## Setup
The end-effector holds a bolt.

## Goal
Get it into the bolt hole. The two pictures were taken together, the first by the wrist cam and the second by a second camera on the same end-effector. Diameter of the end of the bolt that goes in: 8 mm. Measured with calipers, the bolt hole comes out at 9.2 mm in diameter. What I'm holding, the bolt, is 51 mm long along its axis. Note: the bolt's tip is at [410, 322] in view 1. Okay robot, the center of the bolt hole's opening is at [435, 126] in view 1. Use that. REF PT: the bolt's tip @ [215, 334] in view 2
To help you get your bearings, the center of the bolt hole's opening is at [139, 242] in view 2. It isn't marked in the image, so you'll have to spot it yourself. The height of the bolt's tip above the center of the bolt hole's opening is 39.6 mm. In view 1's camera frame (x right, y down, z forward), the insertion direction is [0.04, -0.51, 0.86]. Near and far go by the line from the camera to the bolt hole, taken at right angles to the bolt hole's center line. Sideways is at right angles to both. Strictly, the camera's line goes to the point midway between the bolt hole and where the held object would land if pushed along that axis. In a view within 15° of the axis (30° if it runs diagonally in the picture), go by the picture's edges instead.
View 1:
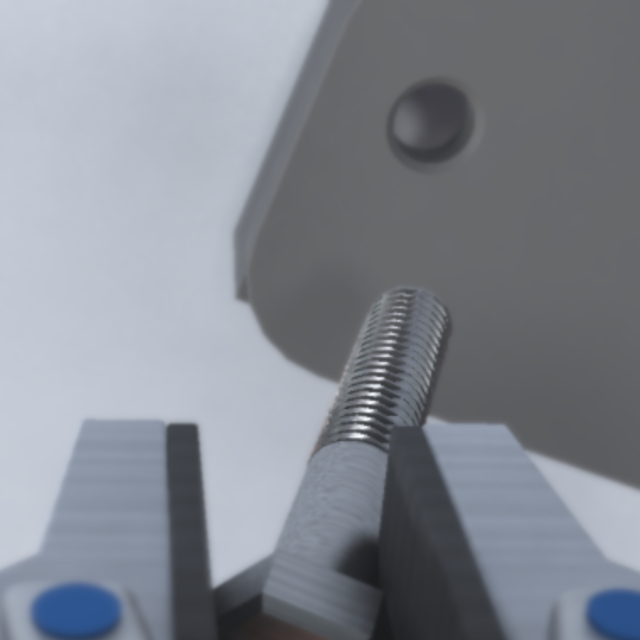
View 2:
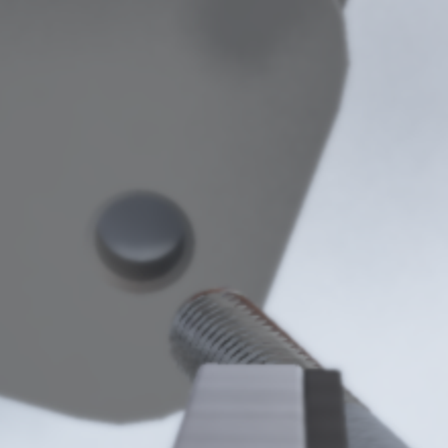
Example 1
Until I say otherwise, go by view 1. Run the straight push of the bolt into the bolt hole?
No. Swing the bolt's tail end 16 degrees to the right, pivoting on its leading end. Move the bolt 9.3 mm to the right and 3.6 mm nearer to the camera. Then guide it straight in.
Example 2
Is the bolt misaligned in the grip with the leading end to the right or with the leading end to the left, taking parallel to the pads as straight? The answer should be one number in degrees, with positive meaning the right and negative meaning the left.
18
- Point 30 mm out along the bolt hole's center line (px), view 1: [477, 213]
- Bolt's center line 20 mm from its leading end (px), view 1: [370, 436]
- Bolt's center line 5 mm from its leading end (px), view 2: [234, 353]
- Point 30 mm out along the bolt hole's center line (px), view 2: [133, 368]
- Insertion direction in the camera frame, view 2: [-0.06, -0.47, 0.88]
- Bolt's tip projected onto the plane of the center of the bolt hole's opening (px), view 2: [206, 172]
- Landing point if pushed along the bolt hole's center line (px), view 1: [370, 187]
